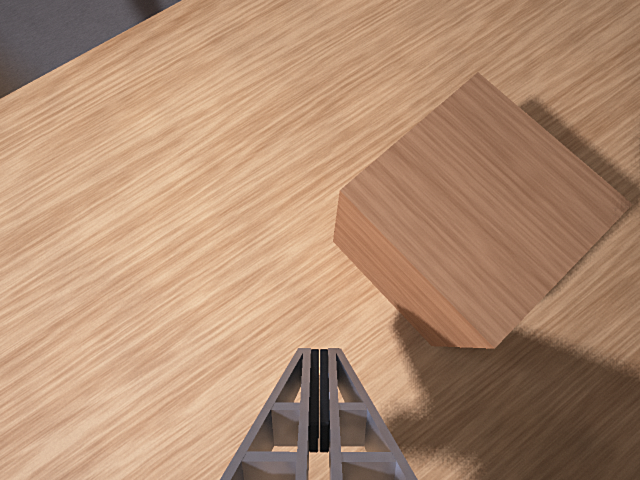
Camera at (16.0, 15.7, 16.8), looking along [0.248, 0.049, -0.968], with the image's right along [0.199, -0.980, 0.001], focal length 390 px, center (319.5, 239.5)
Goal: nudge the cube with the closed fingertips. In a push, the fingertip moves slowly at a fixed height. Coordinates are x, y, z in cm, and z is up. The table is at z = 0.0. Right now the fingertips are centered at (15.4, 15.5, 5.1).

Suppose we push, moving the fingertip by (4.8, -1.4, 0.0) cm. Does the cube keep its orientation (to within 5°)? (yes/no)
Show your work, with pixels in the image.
The push goes from (319, 362) to (393, 213).
In the image, it goes mostly up.
The center of mass is at (451, 226). Projected to the push's height, it's at (473, 208).
The push's line passes left of the center of mass.
Pushing up, left of the center of mass, turns it clockwise.
Answer: no
